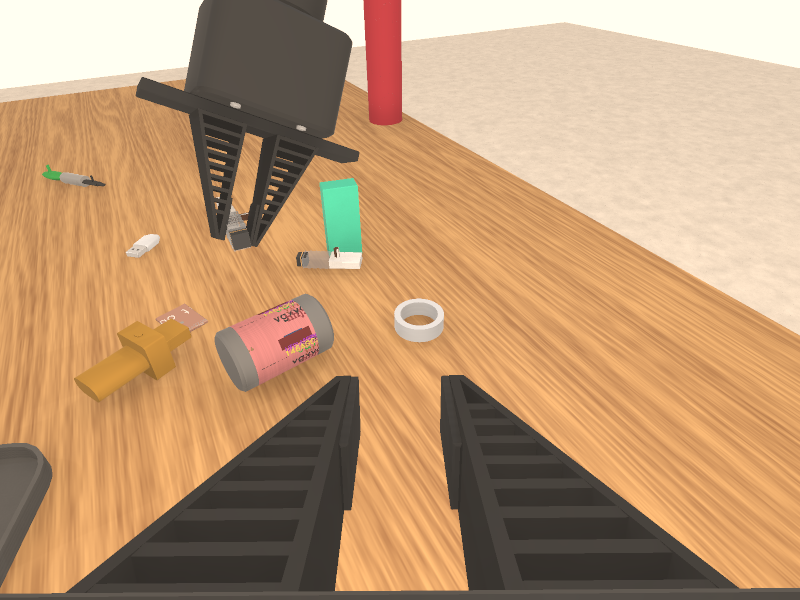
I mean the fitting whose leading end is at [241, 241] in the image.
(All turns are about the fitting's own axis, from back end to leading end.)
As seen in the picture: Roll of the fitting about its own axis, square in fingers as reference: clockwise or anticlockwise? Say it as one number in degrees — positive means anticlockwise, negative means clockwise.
+27

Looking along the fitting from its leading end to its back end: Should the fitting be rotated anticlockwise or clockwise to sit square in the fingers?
Clockwise

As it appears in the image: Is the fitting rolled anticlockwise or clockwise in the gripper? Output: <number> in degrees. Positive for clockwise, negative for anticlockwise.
-27
